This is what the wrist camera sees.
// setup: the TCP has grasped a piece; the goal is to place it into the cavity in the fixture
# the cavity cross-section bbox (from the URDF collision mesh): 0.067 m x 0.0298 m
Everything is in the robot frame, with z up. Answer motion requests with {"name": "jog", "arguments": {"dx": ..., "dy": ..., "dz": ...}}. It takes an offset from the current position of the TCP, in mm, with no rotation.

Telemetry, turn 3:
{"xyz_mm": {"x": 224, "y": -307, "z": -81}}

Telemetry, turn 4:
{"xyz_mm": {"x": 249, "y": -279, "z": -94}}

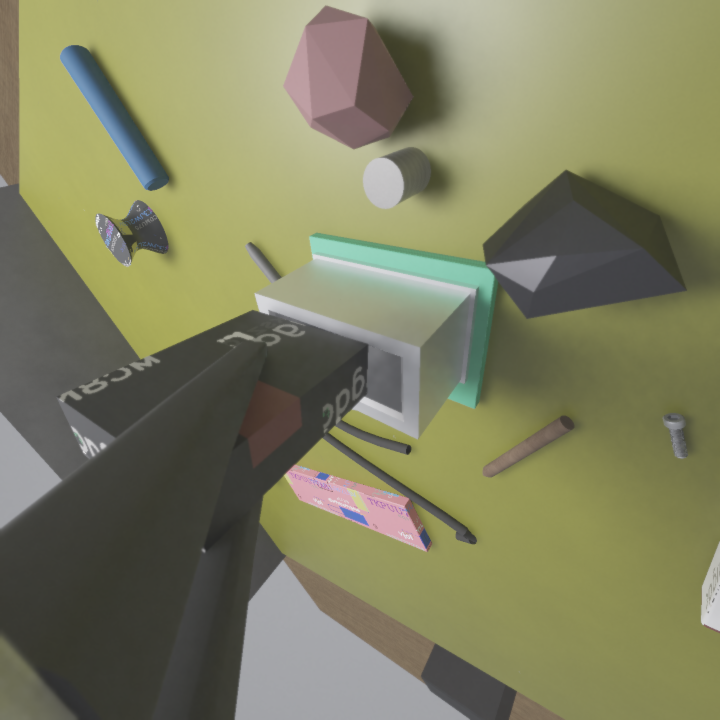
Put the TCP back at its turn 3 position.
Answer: {"name": "jog", "arguments": {"dx": -25, "dy": -28, "dz": 13}}
